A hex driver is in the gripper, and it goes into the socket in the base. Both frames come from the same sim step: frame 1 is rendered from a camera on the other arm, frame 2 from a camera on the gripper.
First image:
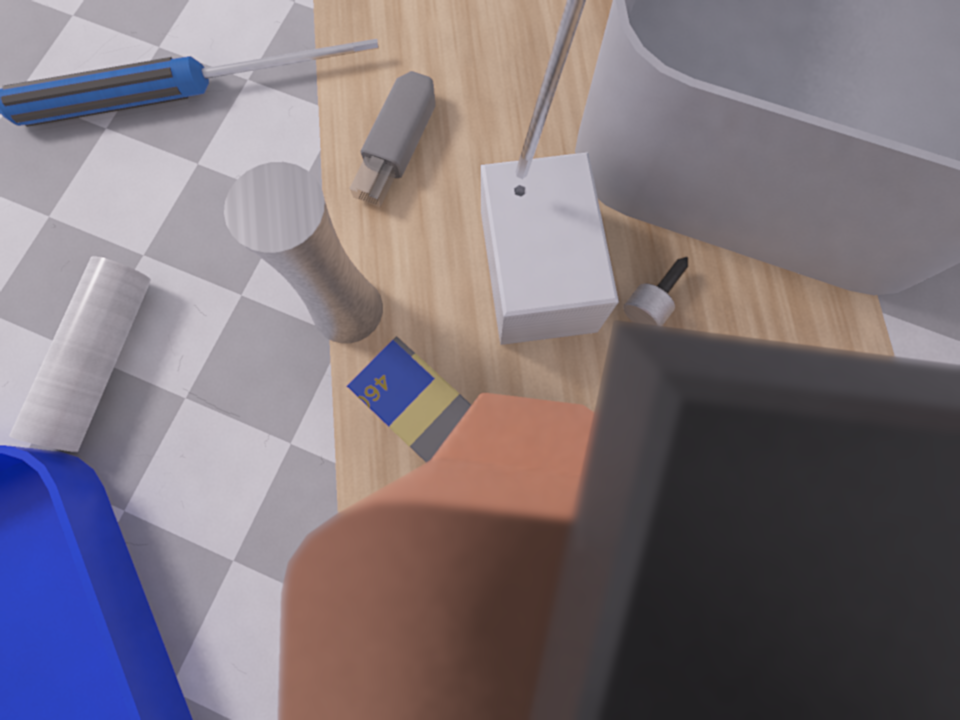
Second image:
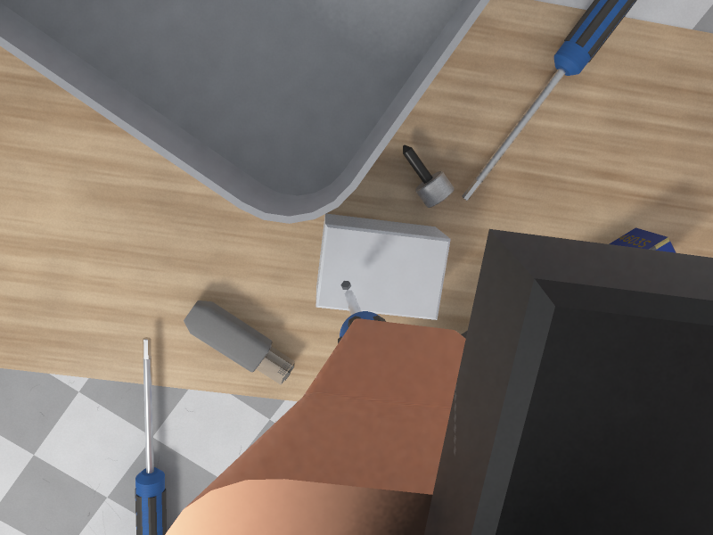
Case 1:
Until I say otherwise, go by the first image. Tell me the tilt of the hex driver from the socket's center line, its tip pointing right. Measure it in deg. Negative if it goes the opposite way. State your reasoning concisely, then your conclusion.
Tip at (521, 174)
50 mm back along its center line: (561, 47)
If it were straight, that would be at (535, 50)
The difference has a component of 25.2 px right
At about 4.49 px/mm, that's 25.2 / 4.49 = 5.6 mm
Its back end leans asin(5.6 / 50) = 6° that way, so its tip points left
Answer: -6
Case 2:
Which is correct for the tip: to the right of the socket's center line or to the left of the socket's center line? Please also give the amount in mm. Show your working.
Tip at (521, 174), socket at (520, 190)
Gap along the axis ≈ 11.3 mm
Pushed straight in, it lands at (518, 193)
Its miss has a component of 1.0 px left
Scale that way ≈ 3.06 px/mm
Offset = 1.0 / 3.06 = 0.3 mm
Answer: 0.3 mm left
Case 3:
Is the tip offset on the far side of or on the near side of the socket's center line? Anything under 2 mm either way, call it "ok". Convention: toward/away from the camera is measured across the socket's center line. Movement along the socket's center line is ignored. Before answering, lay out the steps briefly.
The first image: tip at (521, 174), socket at (520, 190)
The second image: tip at (349, 294), socket at (346, 285)
Let g be the gap along the axis, d the offset away from the first image's camera, and s the offset to the right in the first image
s ≈ -0.3 mm
In the first image it looks 4.9 mm out along the axis: 0.51 g + 0.86 d = 4.9
In the second image it looks 3.7 mm out along the axis: 0.26 g - 0.49 d - 0.83 s = 3.7
Solving: g = 11.3 mm, d = -1.0 mm
Answer: ok
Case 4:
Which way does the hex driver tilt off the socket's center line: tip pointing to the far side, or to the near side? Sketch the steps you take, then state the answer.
If it were straight, the hex driver would be seen about 32° from end-on
It's seen about 34° from end-on
Its back end leans 34 - 32 = 2° to the far side, so its tip points to the near side
Answer: Near side
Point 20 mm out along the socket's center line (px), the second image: (348, 298)
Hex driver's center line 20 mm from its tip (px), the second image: (352, 302)
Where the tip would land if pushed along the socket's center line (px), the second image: (347, 286)
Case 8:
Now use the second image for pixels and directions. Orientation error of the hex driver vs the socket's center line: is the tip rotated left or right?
Left
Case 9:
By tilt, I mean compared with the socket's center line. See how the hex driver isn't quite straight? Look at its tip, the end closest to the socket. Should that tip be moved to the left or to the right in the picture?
Right
